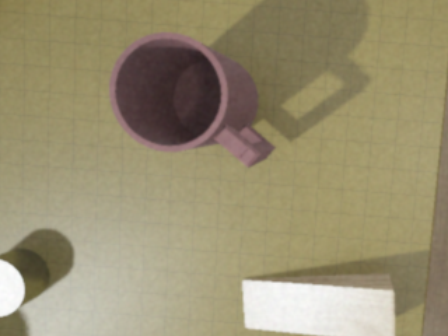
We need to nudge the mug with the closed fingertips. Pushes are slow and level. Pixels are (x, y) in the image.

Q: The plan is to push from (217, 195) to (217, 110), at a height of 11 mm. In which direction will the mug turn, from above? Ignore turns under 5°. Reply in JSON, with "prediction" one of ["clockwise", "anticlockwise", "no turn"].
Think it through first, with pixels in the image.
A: In the image, it goes mostly up.
The center of mass is at (204, 103). Projected to the push's height, it's at (217, 105).
The push's line passes through the center of mass.
Pushing up, through the center of mass, slides it with almost no turn.
Answer: {"prediction": "no turn"}
